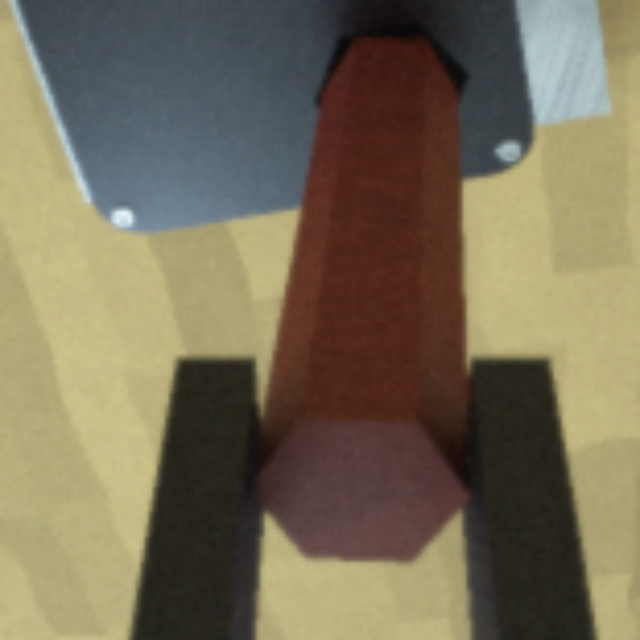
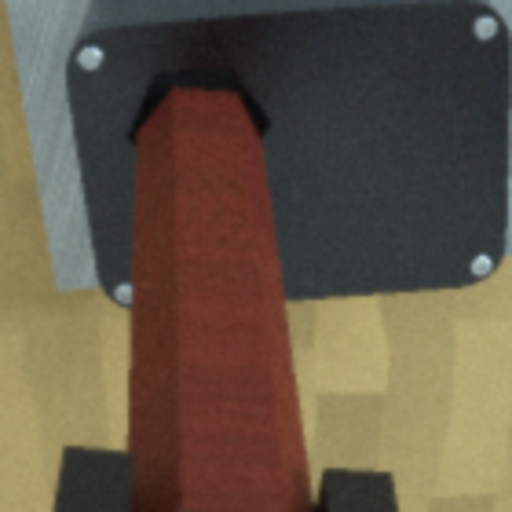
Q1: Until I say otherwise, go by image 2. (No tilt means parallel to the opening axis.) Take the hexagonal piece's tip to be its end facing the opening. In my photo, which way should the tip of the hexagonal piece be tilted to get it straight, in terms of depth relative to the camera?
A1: Away from the camera
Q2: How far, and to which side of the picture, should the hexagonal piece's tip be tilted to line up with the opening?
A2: 2.9° to the right
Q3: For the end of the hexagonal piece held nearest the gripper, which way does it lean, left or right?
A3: right
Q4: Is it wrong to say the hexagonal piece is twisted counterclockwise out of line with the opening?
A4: Yes
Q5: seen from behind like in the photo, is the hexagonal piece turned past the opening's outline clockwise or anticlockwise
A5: clockwise
